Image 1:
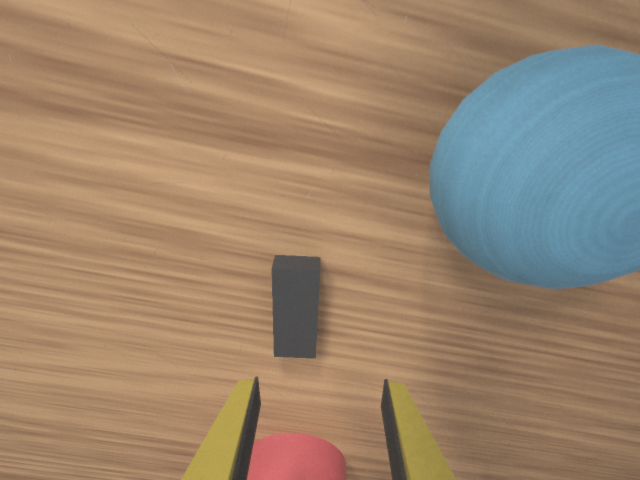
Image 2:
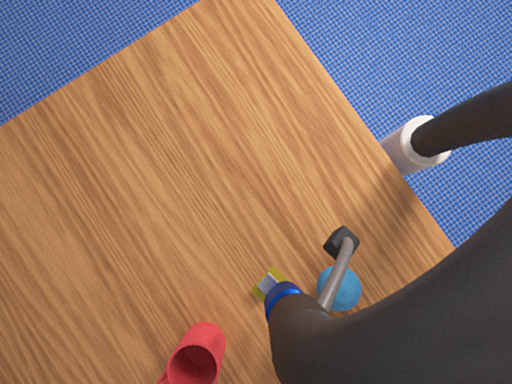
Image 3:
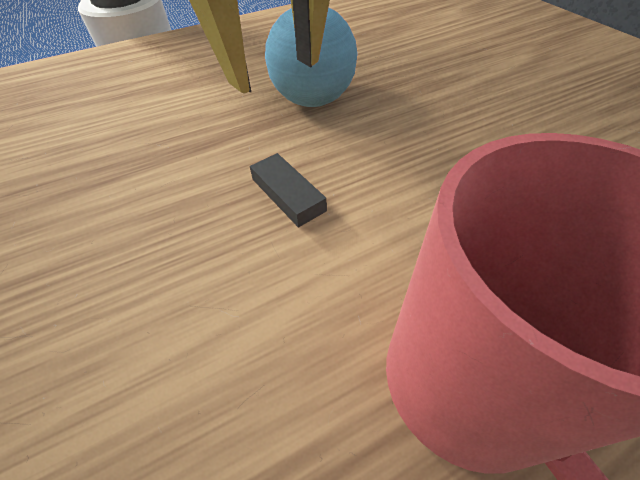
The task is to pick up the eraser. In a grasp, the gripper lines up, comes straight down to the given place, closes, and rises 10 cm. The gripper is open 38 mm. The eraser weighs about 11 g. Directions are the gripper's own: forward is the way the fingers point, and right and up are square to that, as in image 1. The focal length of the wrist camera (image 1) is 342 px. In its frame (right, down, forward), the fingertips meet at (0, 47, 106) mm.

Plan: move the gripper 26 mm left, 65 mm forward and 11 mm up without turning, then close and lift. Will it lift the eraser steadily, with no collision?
No

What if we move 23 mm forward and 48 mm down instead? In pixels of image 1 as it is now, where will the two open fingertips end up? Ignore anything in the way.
(276, 421) and (364, 422)

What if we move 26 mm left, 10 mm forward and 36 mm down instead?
(204, 430) and (303, 432)

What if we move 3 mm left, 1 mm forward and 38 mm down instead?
(260, 457) and (364, 459)

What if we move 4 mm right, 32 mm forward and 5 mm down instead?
(284, 330) and (380, 332)

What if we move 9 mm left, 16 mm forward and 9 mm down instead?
(244, 368) and (348, 370)

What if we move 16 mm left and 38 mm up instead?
(185, 288) and (332, 290)

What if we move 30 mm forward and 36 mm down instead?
(277, 386) and (364, 388)
